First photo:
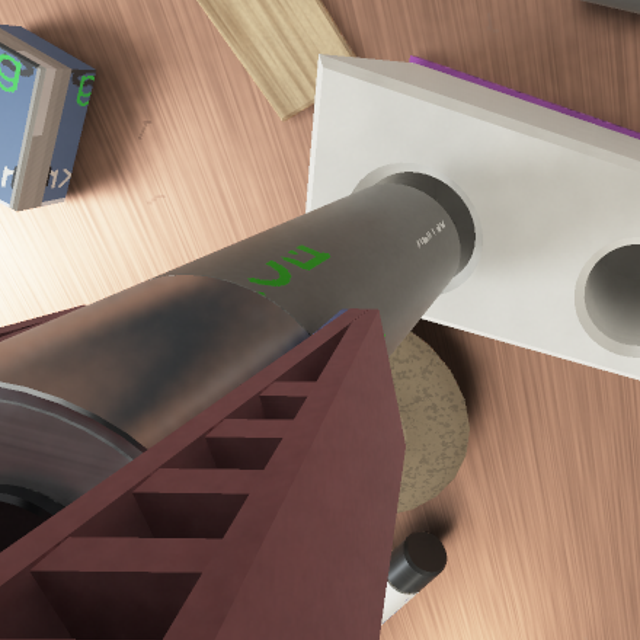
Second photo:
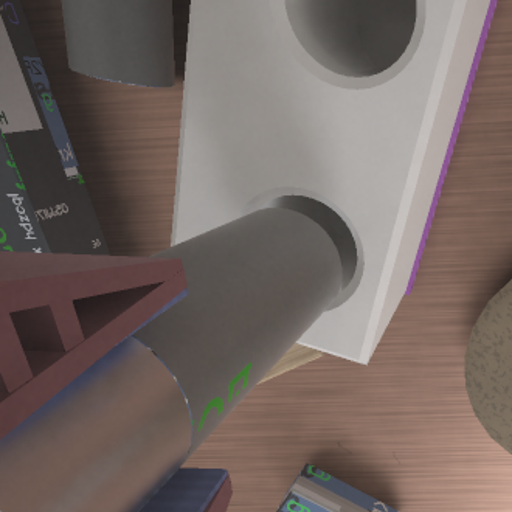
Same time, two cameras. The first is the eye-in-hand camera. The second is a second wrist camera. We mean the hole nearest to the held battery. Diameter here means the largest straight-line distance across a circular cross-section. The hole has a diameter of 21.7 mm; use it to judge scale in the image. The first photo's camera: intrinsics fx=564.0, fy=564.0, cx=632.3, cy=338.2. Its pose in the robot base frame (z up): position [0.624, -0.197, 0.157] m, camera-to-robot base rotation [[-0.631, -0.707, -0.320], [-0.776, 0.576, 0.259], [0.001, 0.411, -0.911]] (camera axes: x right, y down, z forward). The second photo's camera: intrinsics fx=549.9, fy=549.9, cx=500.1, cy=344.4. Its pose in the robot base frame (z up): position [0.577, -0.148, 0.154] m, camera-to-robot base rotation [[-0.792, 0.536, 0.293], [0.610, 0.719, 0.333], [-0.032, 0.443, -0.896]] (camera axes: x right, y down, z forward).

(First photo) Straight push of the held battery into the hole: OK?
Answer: Not yet. Swing the held battery's back end 2 degrees left, pivoting on its tip. Then push it straight in.

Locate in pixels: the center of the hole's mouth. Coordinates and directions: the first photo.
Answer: (414, 232)

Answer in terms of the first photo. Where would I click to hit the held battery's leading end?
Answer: (400, 243)

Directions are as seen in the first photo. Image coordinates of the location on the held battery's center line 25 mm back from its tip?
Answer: (338, 290)

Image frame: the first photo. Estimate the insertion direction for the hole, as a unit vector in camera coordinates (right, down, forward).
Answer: [0.00, -0.41, 0.91]

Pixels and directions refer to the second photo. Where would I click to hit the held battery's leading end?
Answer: (285, 265)

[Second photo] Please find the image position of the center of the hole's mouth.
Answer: (299, 253)

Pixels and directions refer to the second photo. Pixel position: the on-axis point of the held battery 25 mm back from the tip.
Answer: (216, 314)

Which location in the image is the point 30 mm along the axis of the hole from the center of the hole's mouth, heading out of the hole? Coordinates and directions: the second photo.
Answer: (225, 314)

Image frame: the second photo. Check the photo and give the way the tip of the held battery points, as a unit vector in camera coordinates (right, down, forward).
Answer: [0.03, -0.41, 0.91]

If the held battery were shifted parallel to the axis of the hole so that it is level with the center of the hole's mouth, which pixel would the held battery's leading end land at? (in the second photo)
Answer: (300, 253)

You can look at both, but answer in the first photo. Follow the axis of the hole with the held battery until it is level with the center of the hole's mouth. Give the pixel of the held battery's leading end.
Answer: (415, 233)

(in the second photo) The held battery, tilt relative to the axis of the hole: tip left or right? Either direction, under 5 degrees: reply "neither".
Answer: neither
